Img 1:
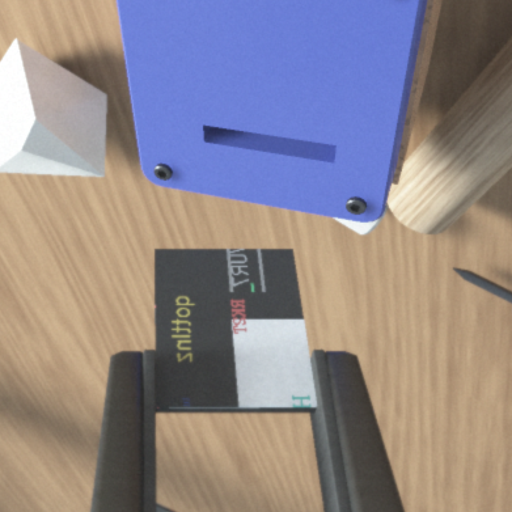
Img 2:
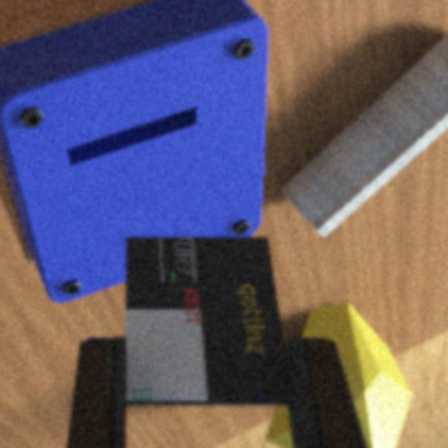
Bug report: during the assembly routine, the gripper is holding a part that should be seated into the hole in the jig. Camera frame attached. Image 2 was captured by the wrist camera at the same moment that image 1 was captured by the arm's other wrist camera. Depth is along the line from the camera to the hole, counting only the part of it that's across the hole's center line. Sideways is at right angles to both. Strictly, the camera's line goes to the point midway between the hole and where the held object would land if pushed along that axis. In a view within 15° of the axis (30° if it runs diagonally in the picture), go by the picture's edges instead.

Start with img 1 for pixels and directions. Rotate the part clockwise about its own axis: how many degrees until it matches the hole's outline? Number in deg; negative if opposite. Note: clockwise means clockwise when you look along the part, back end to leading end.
-6

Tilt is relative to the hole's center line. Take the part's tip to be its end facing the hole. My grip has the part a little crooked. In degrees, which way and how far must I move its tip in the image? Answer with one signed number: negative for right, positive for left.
-19°

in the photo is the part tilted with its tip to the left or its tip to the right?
left

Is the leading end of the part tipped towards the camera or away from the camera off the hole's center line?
away

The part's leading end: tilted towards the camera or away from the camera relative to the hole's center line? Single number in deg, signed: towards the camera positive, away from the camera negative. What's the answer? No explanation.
-7

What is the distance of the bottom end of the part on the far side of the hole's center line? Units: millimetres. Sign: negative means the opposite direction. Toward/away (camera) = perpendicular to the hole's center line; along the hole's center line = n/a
0
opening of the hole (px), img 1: [267, 143]
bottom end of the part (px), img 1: [223, 252]
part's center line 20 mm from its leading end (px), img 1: [230, 345]
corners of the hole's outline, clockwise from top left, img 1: [202, 124], [336, 145], [334, 163], [204, 142]
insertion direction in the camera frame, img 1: [0.35, -0.76, 0.54]
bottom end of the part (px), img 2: [196, 239]
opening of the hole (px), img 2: [133, 136]
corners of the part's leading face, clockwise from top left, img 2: [125, 235], [268, 235], [266, 243], [125, 243]
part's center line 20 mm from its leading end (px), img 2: [203, 335]
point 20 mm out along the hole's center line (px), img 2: [174, 203]
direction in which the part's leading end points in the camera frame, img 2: [0.00, -0.79, 0.62]
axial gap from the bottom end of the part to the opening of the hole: 29 mm
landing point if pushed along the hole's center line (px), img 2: [133, 137]
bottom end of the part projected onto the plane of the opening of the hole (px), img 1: [267, 142]

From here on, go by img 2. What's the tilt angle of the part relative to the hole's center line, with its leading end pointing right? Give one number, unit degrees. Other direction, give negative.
20

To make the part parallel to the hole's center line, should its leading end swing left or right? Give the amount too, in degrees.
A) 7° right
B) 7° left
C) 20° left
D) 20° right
C
